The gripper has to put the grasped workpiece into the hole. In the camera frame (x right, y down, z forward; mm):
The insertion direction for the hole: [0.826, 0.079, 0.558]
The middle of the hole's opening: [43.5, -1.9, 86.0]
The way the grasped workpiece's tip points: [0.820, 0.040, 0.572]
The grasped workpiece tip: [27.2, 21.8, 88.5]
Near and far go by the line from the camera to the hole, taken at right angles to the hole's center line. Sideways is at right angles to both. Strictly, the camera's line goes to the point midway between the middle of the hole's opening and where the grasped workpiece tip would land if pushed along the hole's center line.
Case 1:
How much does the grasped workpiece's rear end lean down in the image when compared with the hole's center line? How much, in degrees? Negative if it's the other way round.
2

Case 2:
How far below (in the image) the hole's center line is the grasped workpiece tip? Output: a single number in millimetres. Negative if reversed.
24

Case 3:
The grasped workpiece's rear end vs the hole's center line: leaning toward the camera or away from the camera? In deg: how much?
toward, 1°

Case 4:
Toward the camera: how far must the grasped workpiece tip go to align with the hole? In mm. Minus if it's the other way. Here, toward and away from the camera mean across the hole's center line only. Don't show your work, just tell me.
13
